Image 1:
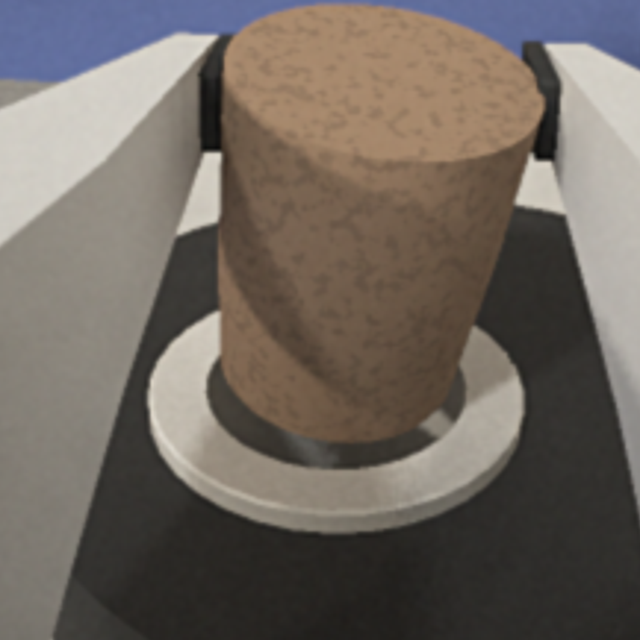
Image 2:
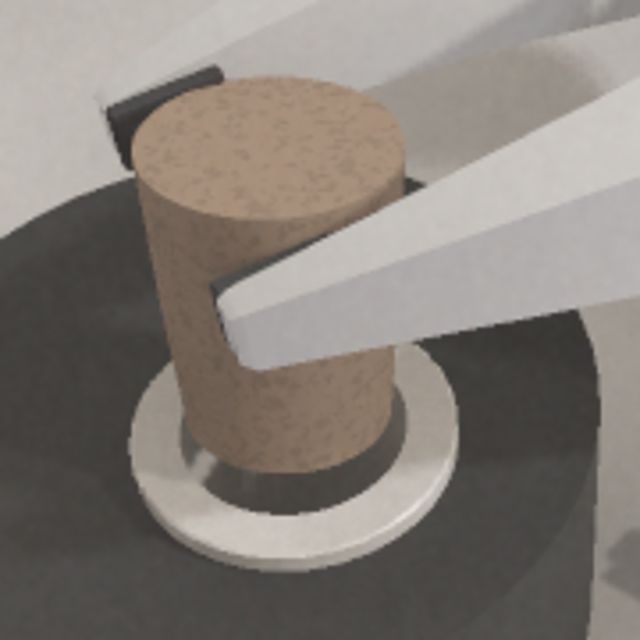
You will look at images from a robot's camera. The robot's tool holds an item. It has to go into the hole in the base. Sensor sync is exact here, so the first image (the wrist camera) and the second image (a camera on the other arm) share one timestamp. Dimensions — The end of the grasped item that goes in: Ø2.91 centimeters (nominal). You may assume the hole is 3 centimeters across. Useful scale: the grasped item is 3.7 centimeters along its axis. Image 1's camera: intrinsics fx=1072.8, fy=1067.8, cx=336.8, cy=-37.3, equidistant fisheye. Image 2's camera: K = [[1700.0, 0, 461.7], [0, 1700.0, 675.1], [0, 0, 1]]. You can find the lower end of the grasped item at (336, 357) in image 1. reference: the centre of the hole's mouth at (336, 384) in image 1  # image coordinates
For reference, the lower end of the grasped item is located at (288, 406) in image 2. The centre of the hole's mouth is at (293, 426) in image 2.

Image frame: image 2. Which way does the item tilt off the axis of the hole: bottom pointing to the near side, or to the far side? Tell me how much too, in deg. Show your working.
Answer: If it were straight, the item would be seen about 43° from end-on
It's seen about 52° from end-on
Its top leans 52 - 43 = 9° to the far side, so its bottom points to the near side
=> Near side, 9°

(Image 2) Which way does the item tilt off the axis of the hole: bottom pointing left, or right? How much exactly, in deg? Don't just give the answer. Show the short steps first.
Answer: Bottom at (288, 406)
30 mm back along its center line: (273, 201)
If it were straight, that would be at (256, 226)
The difference has a component of 21.2 px right
At about 8.69 px/mm, that's 21.2 / 8.69 = 2.4 mm
Its top leans asin(2.4 / 30) = 5° that way, so its bottom points left
=> Left, 5°

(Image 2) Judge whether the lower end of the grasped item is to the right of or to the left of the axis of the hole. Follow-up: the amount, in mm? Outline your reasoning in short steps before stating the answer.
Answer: Bottom at (288, 406), hole at (293, 426)
Gap along the axis ≈ 3.9 mm
Pushed straight in, it lands at (292, 426)
Its miss has a component of 1.4 px left
Scale that way ≈ 7.65 px/mm
Offset = 1.4 / 7.65 = 0.2 mm
=> Left, 0.2 mm
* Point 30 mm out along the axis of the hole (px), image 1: (340, 154)
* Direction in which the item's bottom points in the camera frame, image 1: [-0.12, 0.92, 0.38]
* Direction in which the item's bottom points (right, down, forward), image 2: [-0.02, 0.68, 0.74]
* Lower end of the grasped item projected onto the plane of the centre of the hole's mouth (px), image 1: (336, 383)
